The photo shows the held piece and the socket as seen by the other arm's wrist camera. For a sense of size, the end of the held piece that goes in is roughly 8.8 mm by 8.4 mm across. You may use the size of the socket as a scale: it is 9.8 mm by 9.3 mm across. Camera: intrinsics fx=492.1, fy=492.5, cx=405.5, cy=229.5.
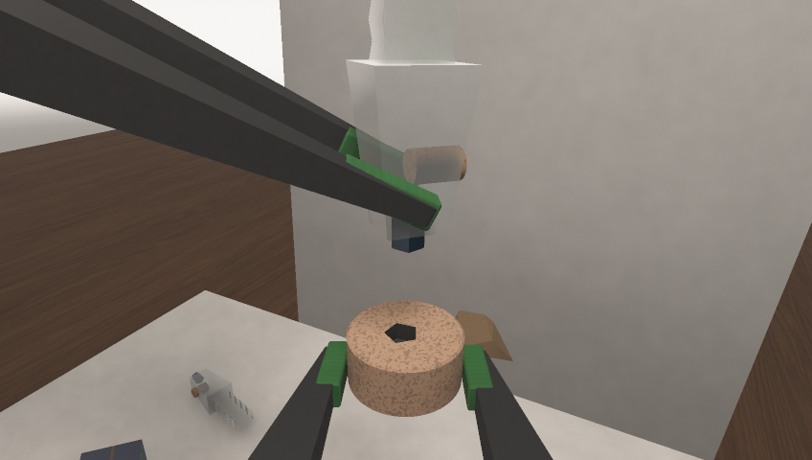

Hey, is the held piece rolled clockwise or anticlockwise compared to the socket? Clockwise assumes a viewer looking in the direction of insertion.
anticlockwise

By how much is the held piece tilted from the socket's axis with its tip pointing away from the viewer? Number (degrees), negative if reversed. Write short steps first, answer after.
If it were straight, the held piece would be seen about 64° from end-on
It's seen about 66° from end-on
Its rear end leans 66 - 64 = 2° away from the viewer, so its tip points toward the viewer
=> -2
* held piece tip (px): [407, 246]
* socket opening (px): [401, 332]
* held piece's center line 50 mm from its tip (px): [411, 49]
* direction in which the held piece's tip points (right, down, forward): [-0.02, 0.93, 0.37]
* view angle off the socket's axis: 54°
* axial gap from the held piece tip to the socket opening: 27.8 mm
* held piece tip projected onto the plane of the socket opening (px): [405, 331]
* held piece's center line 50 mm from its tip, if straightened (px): [412, 49]
